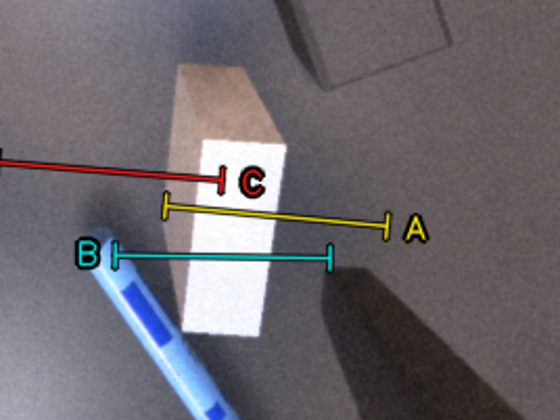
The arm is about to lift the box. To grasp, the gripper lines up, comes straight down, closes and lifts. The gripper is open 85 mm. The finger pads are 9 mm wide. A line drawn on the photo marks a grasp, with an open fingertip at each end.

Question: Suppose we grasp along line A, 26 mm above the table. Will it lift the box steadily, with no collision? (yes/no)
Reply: yes
